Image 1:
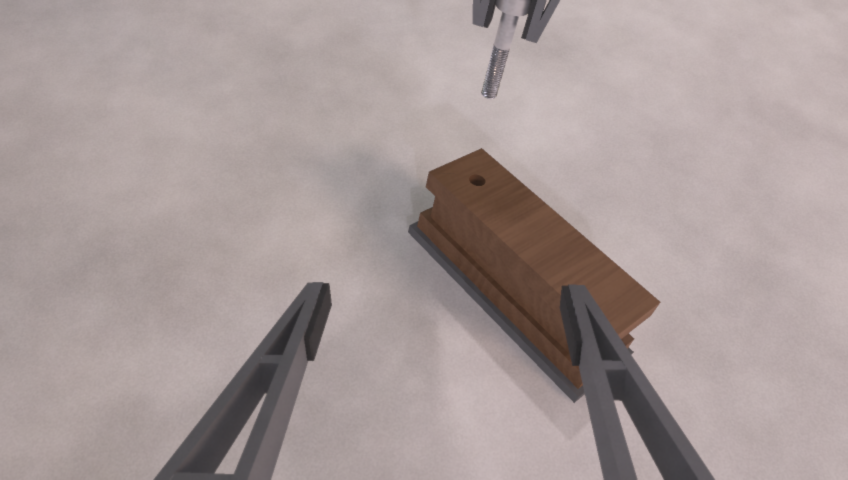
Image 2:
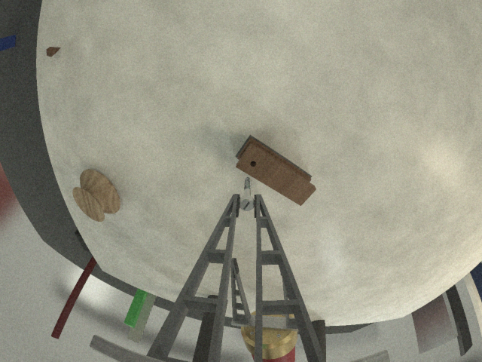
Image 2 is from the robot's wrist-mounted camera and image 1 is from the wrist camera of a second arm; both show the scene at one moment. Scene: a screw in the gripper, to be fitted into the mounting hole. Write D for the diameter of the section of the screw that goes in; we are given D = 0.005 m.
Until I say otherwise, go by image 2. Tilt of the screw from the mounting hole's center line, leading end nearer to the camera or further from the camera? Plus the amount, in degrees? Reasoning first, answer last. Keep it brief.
Leading end at [248, 179]
30 mm back along its center line: [246, 202]
If it were straight, that would be at [246, 202]
The difference has a component of 0.0 px nearer to the camera
At about 1.28 px/mm, that's 0.0 / 1.28 = 0.0 mm
Its rear end leans asin(0.0 / 30) = 0° that way
So: 0°

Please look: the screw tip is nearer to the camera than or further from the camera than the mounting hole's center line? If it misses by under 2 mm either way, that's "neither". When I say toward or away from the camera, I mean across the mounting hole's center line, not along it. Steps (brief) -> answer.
Image 2: leading end at [248, 179], mounting hole at [253, 163]
Image 1: leading end at [488, 94], mounting hole at [477, 180]
Let g be the gap along the axis, d the offset away from image 2's camera, and s the offset to the right in image 2
s ≈ -4.0 mm
In image 2 it looks 12.1 mm out along the axis: 0.41 g + 0.91 d + 0.03 s = 12.1
In image 1 it looks 25.7 mm out along the axis: 0.76 g - 0.65 d - 0.05 s = 25.7
Solving: g = 32.5 mm, d = -1.2 mm
So: neither

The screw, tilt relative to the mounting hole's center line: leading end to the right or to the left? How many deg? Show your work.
Leading end at [248, 179]
30 mm back along its center line: [246, 202]
If it were straight, that would be at [246, 202]
The difference has a component of 0.0 px to the left
At about 1.57 px/mm, that's 0.0 / 1.57 = 0.0 mm
Its rear end leans asin(0.0 / 30) = 0° that way
So: 0°
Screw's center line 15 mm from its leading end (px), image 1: [500, 51]
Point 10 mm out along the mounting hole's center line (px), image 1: [483, 158]
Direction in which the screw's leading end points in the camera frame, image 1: [-0.15, 0.66, 0.73]
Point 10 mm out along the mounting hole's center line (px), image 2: [253, 168]
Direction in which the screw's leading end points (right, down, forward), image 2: [0.06, -0.49, 0.87]
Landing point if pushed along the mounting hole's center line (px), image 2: [248, 162]
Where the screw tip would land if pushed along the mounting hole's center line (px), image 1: [467, 174]

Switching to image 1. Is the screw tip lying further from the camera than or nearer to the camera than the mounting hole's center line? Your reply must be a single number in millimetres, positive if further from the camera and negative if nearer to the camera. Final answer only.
1.6
